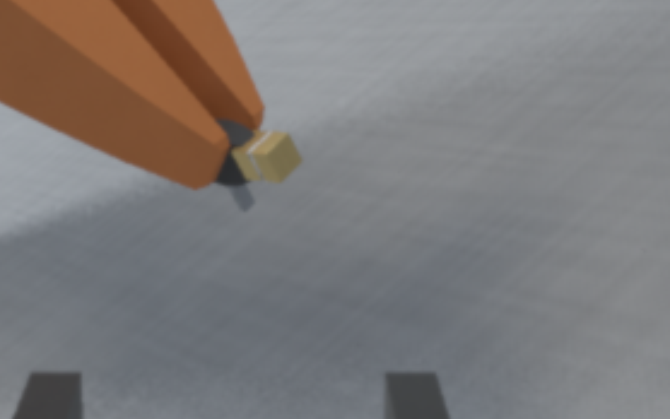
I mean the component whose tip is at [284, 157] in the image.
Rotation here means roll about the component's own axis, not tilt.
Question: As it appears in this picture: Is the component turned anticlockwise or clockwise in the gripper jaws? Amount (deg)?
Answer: anticlockwise, 7°

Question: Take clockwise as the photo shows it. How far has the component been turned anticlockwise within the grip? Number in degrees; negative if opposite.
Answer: 7

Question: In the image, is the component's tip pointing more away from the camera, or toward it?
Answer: toward
